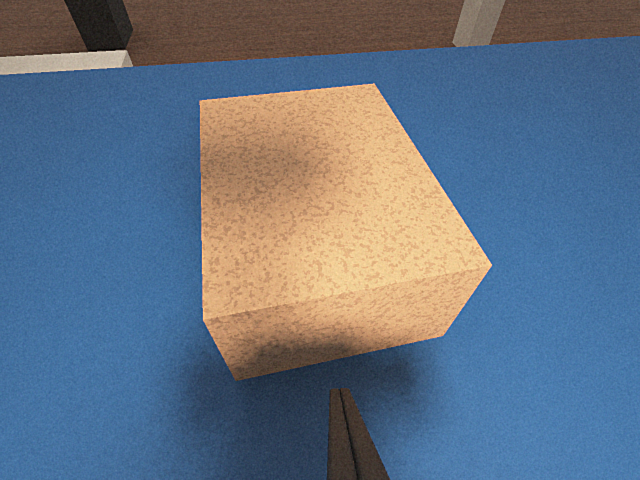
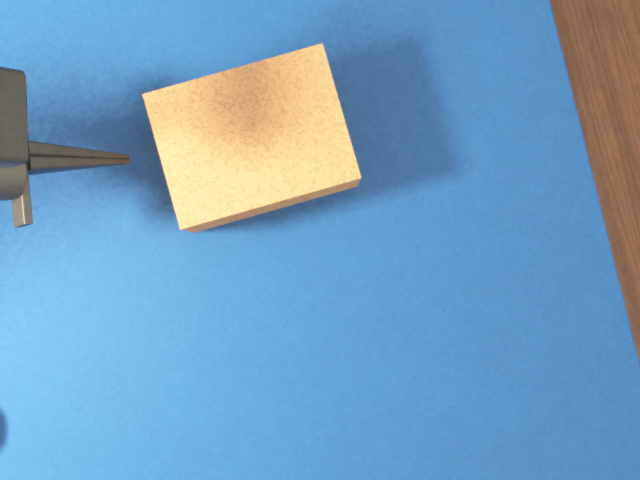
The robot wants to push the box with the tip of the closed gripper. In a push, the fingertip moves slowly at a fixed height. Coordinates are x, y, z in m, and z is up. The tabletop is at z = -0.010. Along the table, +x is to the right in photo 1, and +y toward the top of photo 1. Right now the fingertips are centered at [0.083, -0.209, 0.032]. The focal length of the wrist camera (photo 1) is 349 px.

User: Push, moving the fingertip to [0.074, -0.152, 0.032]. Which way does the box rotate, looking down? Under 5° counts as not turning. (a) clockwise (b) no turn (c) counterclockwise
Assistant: b

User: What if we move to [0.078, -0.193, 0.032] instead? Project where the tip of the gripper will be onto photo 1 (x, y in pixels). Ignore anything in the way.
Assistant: [321, 346]

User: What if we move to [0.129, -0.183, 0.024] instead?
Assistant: [451, 331]

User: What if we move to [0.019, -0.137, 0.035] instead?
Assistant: [193, 223]
